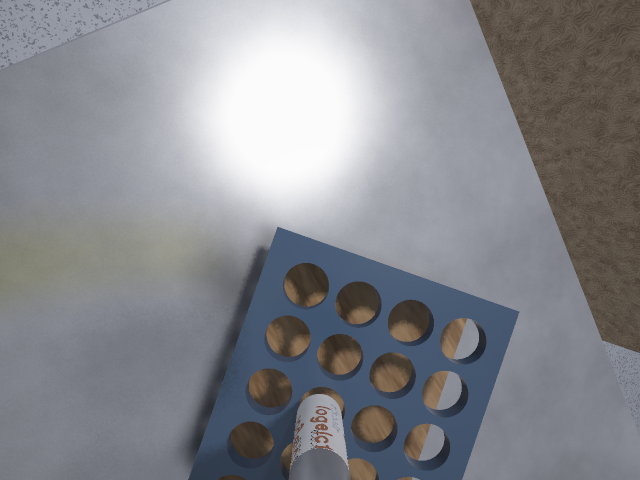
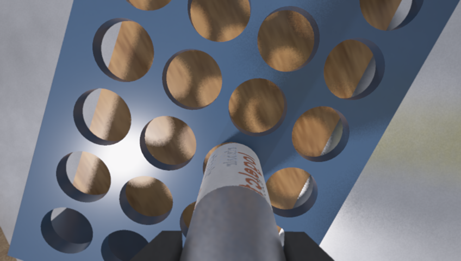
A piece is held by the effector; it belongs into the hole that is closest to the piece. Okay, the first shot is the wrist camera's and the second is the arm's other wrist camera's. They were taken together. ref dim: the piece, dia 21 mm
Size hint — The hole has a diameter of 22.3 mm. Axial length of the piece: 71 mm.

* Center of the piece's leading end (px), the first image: [319, 416]
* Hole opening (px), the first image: [321, 410]
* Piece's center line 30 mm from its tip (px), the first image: [319, 460]
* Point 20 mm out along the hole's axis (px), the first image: [322, 436]
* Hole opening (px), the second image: [230, 169]
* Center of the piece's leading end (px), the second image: [233, 168]
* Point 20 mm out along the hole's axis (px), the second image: [229, 190]
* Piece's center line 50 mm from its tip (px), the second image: [233, 253]
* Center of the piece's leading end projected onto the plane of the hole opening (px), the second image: [233, 166]
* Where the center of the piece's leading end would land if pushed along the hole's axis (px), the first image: [319, 412]

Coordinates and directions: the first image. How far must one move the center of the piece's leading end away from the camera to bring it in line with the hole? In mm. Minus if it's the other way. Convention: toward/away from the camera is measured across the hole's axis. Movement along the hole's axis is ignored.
-1.3

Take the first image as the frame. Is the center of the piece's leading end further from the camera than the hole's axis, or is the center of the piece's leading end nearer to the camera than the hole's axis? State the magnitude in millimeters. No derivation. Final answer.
Further, 1.3 mm

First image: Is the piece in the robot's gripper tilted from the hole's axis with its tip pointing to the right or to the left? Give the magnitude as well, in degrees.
0°

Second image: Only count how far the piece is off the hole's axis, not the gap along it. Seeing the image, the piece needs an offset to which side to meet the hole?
The left

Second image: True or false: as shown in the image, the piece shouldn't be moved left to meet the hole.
False
